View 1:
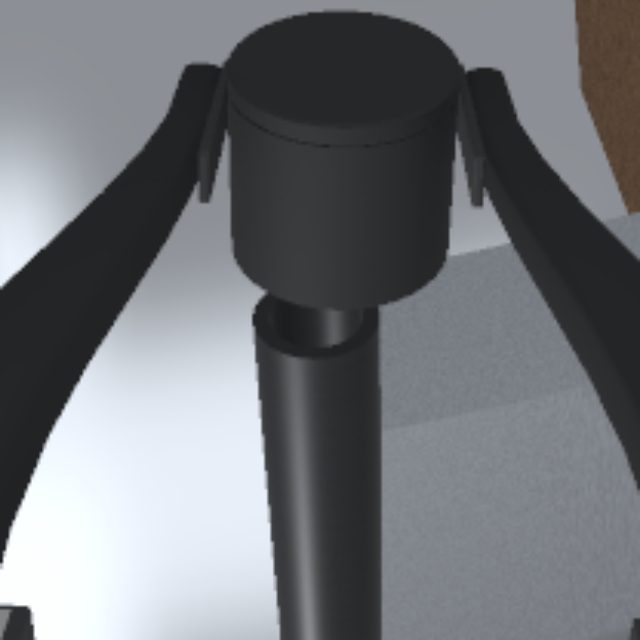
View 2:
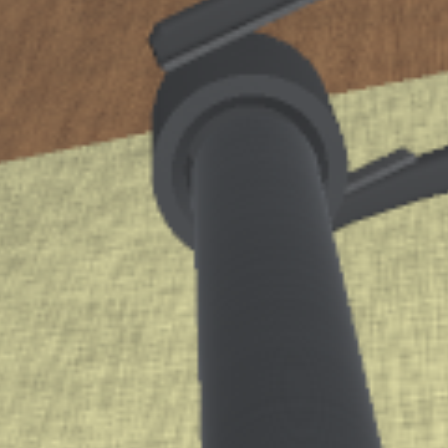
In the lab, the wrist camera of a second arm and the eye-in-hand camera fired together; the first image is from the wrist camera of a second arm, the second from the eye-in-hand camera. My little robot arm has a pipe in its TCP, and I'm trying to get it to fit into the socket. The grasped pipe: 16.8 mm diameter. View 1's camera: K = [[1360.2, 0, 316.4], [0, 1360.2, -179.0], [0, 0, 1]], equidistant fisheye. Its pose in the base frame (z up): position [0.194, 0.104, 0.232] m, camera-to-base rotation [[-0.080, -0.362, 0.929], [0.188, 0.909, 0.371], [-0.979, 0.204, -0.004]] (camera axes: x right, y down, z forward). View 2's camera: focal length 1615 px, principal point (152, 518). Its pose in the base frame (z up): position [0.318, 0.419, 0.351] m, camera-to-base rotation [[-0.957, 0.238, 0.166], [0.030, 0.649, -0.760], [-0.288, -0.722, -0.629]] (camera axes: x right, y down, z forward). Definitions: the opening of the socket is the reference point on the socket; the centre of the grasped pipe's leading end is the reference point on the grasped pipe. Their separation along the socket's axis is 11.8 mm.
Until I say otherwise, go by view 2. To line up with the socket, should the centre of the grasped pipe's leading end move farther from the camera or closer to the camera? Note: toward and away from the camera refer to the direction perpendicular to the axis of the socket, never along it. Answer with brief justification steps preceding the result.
View 2: tip at (255, 176), socket at (249, 173)
View 1: tip at (316, 316), socket at (340, 241)
Let g be the gap along the axis, d the offset away from view 2's camera, and s the offset to the right in view 2
s ≈ 0.6 mm
In view 2 it looks 0.5 mm out along the axis: 0.3 g + 0.95 d = 0.5
In view 1 it looks 10.1 mm out along the axis: 0.8 g - 0.12 d + 0.59 s = 10.1
Solving: g = 11.7 mm, d = -3.2 mm
=> Farther

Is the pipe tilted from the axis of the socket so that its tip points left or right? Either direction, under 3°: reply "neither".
neither

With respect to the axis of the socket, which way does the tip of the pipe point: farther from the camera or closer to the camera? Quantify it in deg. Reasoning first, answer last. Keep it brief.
Tip at (255, 176)
50 mm back along its center line: (275, 337)
If it were straight, that would be at (281, 317)
The difference has a component of 18.8 px farther from the camera
At about 8.69 px/mm, that's 18.8 / 8.69 = 2.2 mm
Its back end leans asin(2.2 / 50) = 3° that way, so its tip points closer to the camera
=> Closer, 3°
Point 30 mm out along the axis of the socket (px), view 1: (336, 407)
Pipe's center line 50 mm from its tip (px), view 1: (326, 547)
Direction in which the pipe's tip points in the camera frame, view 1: [-0.03, -0.93, -0.36]
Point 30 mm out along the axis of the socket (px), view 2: (262, 245)
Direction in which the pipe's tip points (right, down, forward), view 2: [0.01, -0.53, 0.85]
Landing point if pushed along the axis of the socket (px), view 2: (250, 151)
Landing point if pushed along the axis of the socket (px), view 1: (316, 246)
